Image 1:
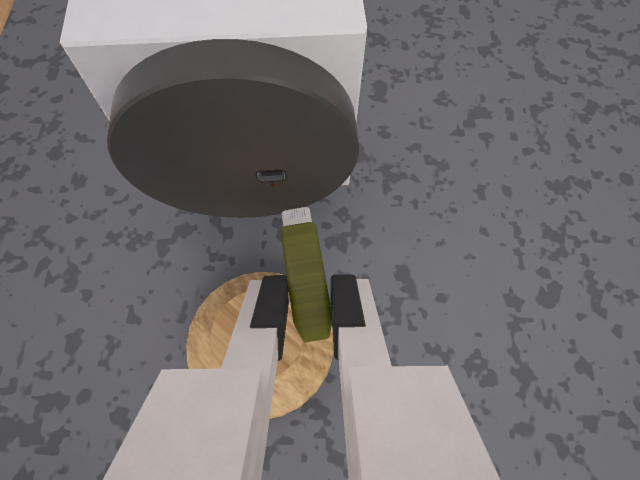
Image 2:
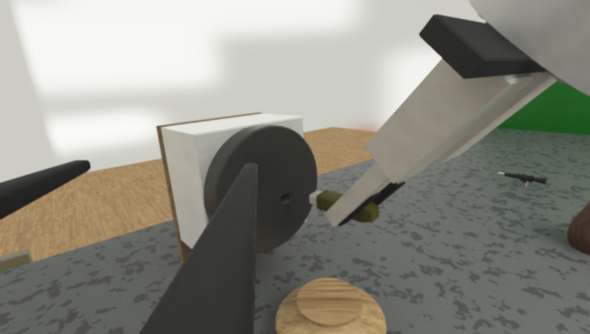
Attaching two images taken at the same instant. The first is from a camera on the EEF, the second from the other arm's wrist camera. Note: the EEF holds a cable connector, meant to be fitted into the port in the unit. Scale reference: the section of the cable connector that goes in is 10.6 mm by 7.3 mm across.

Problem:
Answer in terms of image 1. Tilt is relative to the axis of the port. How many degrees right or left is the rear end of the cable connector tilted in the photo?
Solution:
5° right.
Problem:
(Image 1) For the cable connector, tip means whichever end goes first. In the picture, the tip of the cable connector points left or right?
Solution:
left
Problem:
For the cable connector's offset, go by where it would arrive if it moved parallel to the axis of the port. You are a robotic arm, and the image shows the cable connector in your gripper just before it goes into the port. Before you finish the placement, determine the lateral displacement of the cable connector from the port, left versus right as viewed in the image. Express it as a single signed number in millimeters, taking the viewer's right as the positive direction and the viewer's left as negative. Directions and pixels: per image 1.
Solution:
+9 mm
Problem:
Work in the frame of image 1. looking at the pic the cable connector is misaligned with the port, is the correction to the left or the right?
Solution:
to the left
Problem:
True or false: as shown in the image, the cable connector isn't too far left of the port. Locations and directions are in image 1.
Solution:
True
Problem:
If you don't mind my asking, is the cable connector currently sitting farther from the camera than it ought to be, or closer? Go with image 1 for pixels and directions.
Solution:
closer
